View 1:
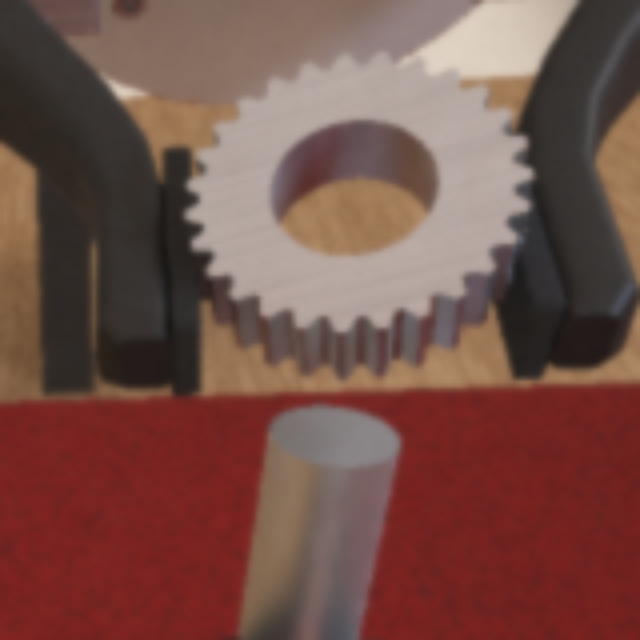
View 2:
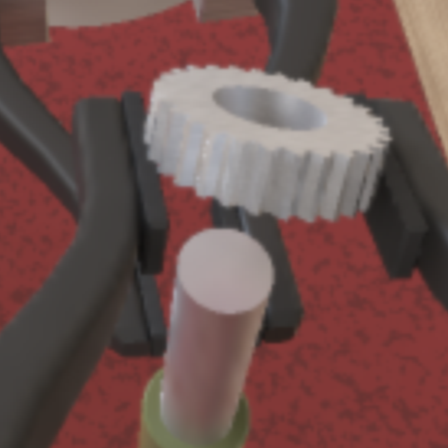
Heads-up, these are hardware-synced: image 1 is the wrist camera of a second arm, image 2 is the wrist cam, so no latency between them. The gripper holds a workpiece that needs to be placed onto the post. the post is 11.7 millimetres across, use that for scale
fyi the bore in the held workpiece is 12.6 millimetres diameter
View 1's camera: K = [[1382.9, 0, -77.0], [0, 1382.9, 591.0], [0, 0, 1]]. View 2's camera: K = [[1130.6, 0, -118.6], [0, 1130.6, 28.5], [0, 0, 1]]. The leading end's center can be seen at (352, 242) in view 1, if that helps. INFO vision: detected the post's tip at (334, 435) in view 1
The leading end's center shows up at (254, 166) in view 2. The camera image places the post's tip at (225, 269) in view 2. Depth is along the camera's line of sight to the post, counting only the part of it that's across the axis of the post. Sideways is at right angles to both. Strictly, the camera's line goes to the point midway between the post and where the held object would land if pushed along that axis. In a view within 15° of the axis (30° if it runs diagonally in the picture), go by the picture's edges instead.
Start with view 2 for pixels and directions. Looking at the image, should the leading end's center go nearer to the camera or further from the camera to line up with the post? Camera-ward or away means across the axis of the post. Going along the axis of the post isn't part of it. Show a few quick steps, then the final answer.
View 2: leading end at (254, 166), post at (225, 269)
View 1: leading end at (352, 242), post at (334, 435)
Let g be the gap along the axis, d the offset away from view 2's camera, and s the offset to the right in view 2
s ≈ 0.9 mm
In view 2 it looks 12.2 mm out along the axis: 0.44 g + 0.9 d - 0.01 s = 12.2
In view 1 it looks 15.8 mm out along the axis: 0.89 g - 0.45 d + 0.05 s = 15.8
Solving: g = 19.7 mm, d = 3.9 mm
Answer: nearer
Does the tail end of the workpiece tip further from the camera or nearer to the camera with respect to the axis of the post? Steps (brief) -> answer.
If it were straight, the workpiece would be seen about 31° from end-on
It's seen about 68° from end-on
Its tail end leans 68 - 31 = 37° further from the camera, so its leading end points nearer to the camera
Answer: further
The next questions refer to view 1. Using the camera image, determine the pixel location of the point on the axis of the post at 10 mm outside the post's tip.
(352, 335)
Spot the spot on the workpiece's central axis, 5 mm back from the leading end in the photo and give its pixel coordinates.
(352, 206)
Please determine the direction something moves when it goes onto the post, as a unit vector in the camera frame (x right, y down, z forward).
[0.01, 0.82, 0.57]
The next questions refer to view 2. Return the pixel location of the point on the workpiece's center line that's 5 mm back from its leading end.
(264, 127)
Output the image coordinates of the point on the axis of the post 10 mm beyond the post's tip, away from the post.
(232, 233)
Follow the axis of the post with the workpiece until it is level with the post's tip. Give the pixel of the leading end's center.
(238, 244)
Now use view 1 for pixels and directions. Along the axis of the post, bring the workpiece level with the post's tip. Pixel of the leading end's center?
(315, 452)
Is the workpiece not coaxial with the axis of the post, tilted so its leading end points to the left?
no
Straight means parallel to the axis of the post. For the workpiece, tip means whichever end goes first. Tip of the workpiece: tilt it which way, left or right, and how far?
5° to the left
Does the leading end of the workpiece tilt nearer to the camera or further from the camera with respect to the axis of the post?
further
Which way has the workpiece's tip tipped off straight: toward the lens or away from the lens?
Away from the lens, by 36°.
